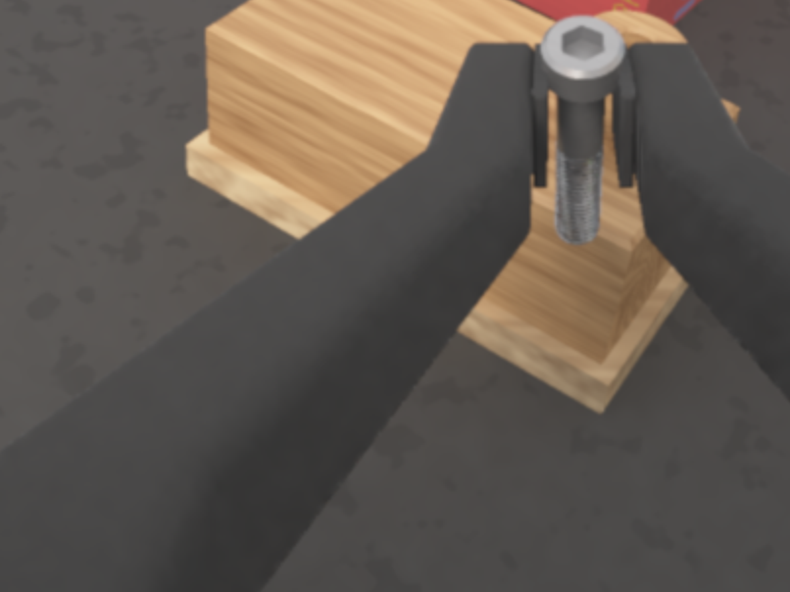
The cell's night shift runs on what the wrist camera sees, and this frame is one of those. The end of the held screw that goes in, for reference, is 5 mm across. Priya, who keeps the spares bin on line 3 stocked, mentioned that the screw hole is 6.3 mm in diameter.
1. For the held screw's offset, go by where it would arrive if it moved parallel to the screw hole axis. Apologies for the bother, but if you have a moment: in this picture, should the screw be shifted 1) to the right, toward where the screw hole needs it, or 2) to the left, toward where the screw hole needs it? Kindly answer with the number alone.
1

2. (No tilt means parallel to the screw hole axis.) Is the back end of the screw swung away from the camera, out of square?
No

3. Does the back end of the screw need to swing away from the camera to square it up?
Yes

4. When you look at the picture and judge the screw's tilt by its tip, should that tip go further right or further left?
The tip should go further left.

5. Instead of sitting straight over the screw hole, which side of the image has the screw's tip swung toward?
Right

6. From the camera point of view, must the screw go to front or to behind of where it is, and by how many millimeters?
To behind, 37.1 mm

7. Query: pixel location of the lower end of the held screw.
(577, 227)

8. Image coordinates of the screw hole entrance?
(634, 43)

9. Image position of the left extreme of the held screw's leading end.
(555, 223)

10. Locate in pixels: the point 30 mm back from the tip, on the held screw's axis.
(582, 48)

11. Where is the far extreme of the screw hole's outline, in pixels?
(637, 29)

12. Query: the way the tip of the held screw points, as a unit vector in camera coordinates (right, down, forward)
[0.00, 0.67, 0.74]

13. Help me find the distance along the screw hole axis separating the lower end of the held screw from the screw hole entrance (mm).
0.7 mm

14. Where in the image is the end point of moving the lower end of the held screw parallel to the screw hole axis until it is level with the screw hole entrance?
(576, 231)

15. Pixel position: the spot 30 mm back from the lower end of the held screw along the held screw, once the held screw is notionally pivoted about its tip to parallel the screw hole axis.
(626, 9)
